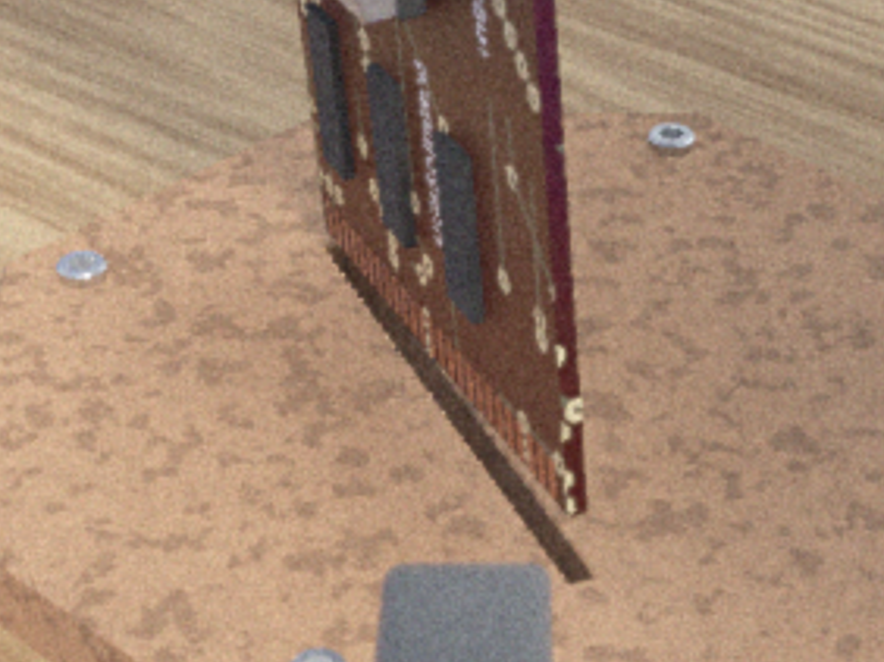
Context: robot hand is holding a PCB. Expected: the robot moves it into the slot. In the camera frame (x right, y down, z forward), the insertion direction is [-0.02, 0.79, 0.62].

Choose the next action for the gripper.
Swing the PCB's top 4 degrees right and 3 degrees toward the camera, pivoting on its bottom. Then push it straight in.
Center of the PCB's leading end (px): (444, 359)
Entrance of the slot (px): (447, 396)
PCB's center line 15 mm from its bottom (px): (428, 197)
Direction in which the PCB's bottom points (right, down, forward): [0.05, 0.82, 0.57]
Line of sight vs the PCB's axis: 59 degrees
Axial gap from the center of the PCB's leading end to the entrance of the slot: 3.8 mm
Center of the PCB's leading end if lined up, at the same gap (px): (447, 358)
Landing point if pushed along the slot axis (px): (445, 397)
